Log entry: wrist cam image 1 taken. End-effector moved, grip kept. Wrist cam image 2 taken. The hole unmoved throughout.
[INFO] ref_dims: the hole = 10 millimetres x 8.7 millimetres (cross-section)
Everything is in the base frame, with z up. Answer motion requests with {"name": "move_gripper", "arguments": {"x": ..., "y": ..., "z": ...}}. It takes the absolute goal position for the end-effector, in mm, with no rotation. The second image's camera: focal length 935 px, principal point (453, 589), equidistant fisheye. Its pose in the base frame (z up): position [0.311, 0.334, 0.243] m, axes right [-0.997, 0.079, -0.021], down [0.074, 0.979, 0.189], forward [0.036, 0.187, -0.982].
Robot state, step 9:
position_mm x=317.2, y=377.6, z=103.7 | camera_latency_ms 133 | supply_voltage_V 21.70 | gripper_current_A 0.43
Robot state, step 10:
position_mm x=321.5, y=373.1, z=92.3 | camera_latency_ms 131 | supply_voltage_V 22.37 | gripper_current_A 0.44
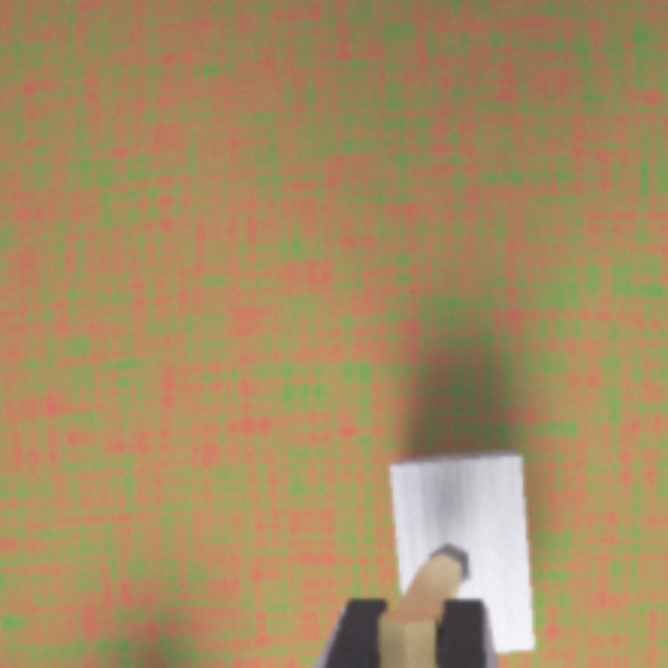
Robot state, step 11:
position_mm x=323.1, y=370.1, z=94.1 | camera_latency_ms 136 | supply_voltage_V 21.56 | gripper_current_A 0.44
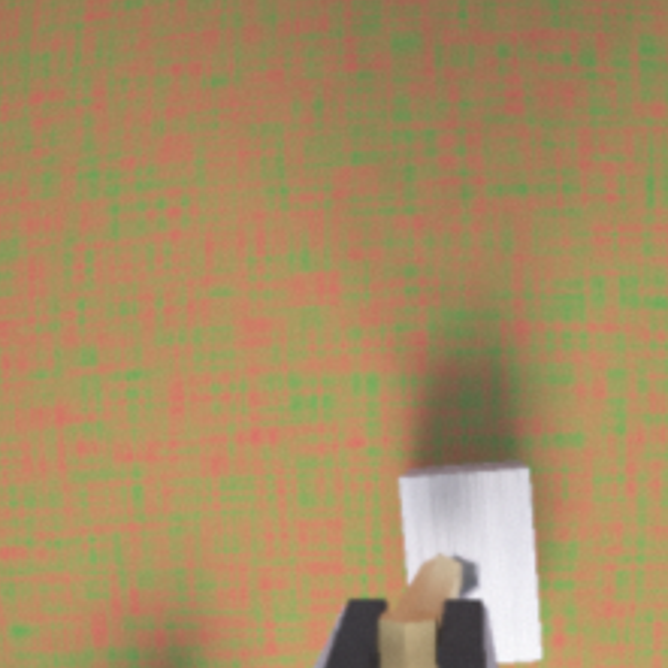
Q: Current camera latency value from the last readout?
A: 136 ms

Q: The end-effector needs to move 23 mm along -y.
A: {"name": "move_gripper", "arguments": {"x": 323.1, "y": 347.1, "z": 94.1}}

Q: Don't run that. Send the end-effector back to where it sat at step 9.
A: {"name": "move_gripper", "arguments": {"x": 317.2, "y": 377.6, "z": 103.7}}
